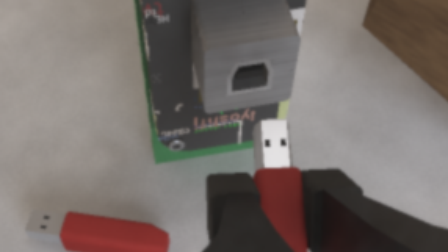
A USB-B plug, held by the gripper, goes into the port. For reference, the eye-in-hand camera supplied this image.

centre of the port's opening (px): (250, 76)
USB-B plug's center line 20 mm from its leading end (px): (277, 208)

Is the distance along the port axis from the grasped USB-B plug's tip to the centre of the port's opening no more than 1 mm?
no
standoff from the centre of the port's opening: 12 mm
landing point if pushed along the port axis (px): (259, 86)

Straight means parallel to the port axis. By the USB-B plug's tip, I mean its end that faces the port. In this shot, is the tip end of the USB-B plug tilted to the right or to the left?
It's tilted to the right.

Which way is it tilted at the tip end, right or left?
right

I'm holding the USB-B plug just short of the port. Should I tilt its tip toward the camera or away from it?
Away from the camera.

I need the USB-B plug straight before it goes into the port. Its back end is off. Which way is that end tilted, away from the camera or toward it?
Away from the camera.

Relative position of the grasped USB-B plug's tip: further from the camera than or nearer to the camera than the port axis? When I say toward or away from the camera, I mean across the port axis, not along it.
further

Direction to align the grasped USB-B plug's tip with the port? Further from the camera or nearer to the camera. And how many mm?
nearer, 4 mm
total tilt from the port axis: 19°
